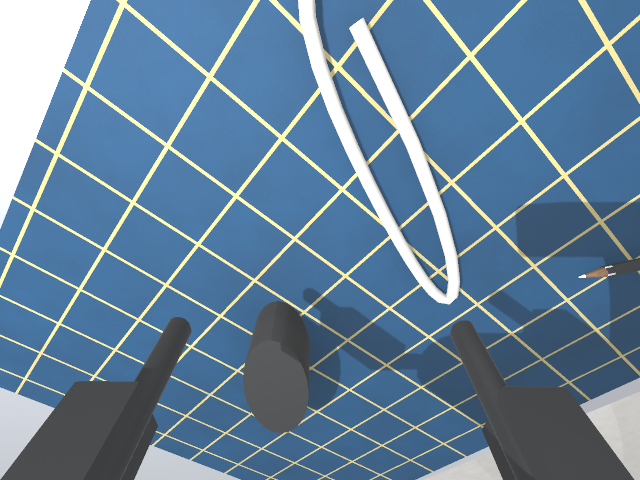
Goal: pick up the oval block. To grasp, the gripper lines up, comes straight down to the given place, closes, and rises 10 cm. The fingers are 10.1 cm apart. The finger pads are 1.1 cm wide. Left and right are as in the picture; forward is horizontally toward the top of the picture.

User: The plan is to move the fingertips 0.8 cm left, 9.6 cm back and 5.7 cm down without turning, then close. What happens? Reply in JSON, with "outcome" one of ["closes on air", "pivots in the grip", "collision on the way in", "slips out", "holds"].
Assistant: {"outcome": "holds"}

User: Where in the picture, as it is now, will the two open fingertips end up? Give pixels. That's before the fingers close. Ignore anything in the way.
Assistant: [238, 363] and [381, 365]

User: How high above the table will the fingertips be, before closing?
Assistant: 1.2 cm
